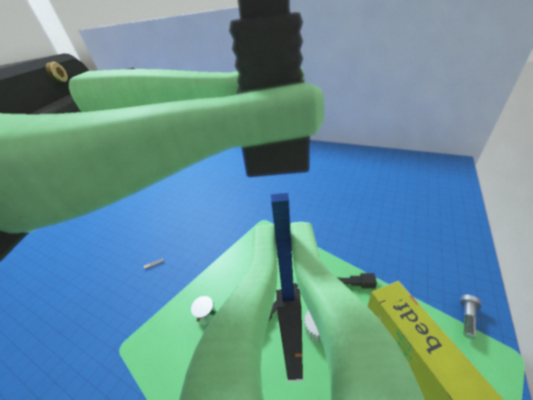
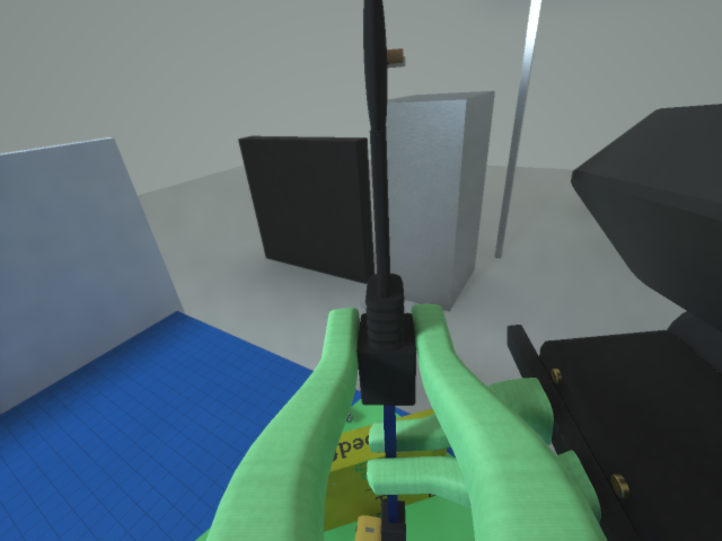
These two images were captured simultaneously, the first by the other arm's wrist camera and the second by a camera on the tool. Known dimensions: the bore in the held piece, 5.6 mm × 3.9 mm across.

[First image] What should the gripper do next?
It's lined up and straight, so slide it straight on.
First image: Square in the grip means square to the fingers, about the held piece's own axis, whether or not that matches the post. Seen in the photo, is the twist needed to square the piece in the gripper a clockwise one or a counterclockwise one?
It's a counterclockwise twist.
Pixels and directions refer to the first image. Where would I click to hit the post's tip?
[279, 197]
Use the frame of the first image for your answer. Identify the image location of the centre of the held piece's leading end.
[276, 161]
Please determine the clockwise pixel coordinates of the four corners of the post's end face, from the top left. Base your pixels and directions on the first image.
[270, 194], [288, 192], [289, 200], [271, 201]
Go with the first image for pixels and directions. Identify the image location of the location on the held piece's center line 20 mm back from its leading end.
[270, 79]
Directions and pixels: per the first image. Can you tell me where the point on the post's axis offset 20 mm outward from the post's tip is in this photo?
[274, 133]
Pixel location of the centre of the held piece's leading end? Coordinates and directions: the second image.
[388, 382]
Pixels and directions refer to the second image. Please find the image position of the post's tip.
[389, 412]
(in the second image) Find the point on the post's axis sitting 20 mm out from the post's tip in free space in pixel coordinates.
[387, 361]
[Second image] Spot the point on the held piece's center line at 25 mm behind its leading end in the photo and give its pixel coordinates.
[385, 307]
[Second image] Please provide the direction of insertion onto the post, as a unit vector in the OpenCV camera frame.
[0.07, 0.88, 0.48]
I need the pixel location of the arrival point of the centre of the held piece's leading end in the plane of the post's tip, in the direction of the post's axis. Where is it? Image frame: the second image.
[389, 412]
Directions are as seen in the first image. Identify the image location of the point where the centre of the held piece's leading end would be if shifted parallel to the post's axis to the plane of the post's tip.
[279, 197]
